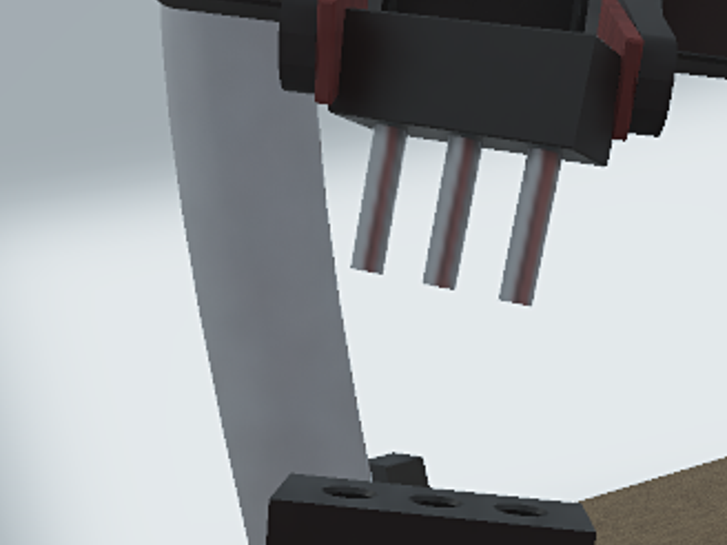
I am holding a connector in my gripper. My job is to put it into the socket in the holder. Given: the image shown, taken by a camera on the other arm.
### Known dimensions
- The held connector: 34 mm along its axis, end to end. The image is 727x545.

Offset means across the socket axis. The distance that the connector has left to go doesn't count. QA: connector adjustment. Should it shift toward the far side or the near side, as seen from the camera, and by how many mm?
Near side, 7.3 mm
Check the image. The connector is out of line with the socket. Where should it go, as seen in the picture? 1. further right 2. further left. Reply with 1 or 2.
1
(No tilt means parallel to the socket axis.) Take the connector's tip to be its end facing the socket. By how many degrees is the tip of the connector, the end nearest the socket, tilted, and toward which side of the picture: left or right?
5° to the left
